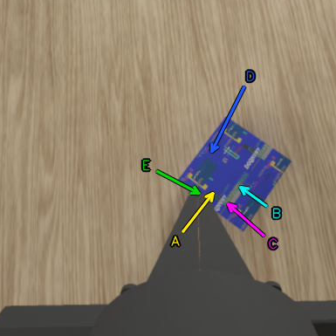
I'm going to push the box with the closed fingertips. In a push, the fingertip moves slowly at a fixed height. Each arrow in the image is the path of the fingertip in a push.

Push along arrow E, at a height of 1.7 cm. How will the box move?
It slides, and turns counterclockwise by about 25° (seen from above).
